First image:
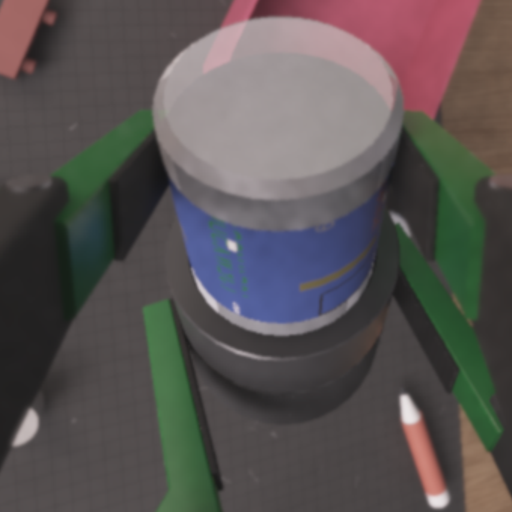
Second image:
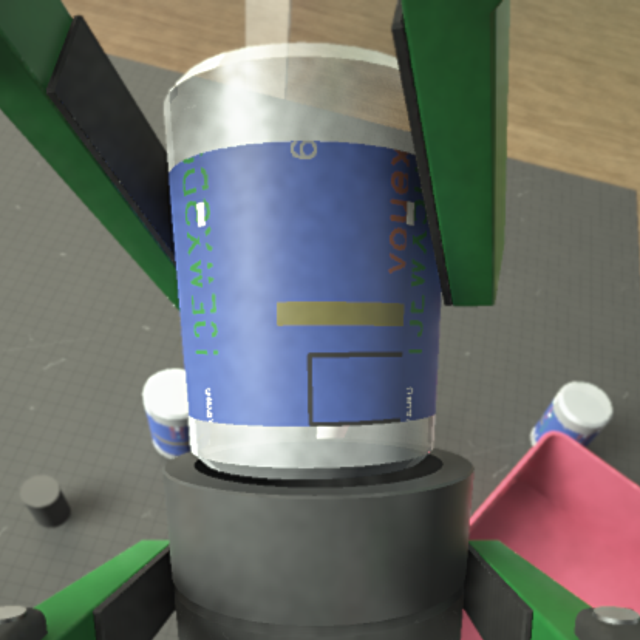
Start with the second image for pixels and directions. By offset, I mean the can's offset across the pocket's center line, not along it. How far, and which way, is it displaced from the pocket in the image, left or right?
1.0 mm left
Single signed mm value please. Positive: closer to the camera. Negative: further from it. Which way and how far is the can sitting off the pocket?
2.5
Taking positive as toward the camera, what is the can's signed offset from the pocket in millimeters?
+2.5 mm
